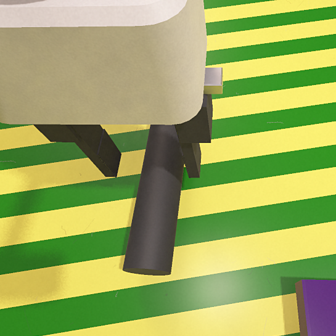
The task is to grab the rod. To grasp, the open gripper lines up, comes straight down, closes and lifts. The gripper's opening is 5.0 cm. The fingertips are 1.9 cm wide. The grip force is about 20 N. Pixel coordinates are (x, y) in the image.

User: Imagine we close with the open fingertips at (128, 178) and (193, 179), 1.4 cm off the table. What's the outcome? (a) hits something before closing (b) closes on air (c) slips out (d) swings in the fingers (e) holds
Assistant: e
